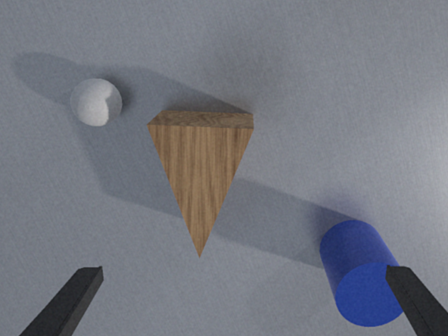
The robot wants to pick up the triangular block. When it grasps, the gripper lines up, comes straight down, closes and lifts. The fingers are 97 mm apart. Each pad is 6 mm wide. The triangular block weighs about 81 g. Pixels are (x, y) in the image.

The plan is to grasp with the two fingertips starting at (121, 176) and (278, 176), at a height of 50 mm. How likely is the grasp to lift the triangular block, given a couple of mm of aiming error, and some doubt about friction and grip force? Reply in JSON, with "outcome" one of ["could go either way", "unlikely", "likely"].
{"outcome": "unlikely"}
